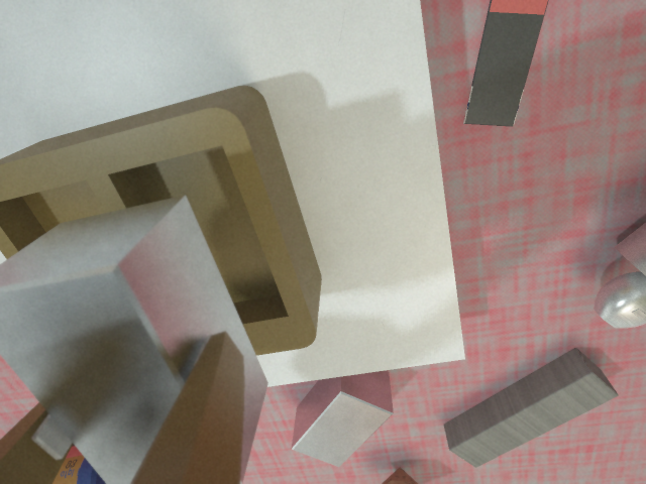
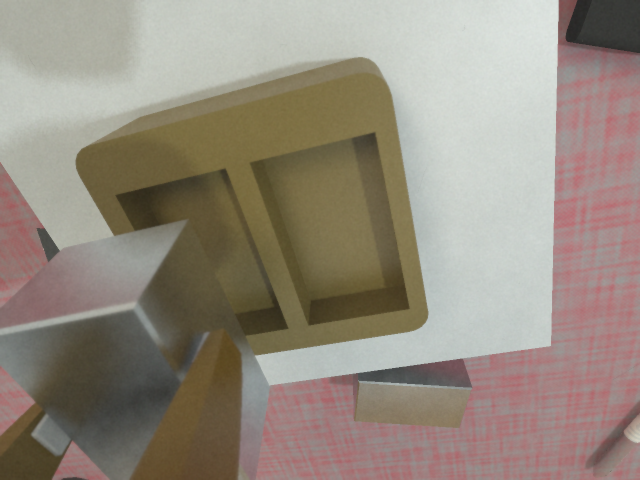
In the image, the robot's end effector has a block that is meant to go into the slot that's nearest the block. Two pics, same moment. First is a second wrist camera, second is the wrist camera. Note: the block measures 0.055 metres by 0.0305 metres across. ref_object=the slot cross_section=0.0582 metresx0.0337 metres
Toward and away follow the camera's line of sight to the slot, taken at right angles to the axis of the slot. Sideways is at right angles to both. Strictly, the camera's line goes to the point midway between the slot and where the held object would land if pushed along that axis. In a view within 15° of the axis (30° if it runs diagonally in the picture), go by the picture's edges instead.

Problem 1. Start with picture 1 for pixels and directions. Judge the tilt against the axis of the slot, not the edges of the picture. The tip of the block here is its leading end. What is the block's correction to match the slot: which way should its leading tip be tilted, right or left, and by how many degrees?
Left, 2 degrees
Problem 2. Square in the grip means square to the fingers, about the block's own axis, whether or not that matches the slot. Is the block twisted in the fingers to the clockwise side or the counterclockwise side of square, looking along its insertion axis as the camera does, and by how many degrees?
the clockwise side, 8 degrees
